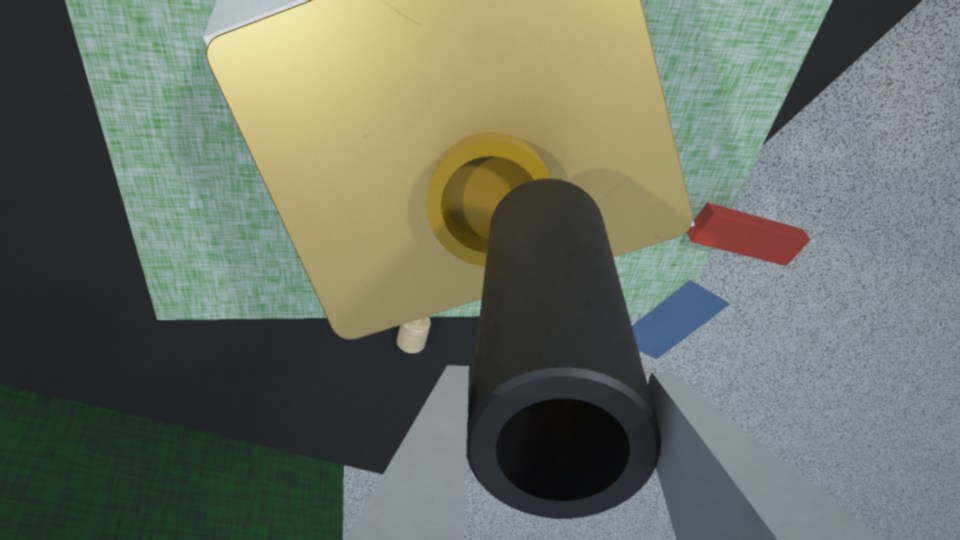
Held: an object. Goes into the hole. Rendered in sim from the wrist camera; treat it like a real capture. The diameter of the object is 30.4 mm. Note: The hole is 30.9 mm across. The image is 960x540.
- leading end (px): (546, 232)
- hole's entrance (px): (491, 205)
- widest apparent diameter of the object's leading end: 115 px
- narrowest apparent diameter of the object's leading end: 104 px
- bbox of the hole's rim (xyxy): [441, 156, 540, 253]
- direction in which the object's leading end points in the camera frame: [0.06, -0.45, 0.89]
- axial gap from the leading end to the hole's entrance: 30.3 mm
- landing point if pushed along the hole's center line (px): (537, 202)
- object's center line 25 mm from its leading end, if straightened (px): (556, 265)
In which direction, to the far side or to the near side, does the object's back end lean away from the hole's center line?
far side
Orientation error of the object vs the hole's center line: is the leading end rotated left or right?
right
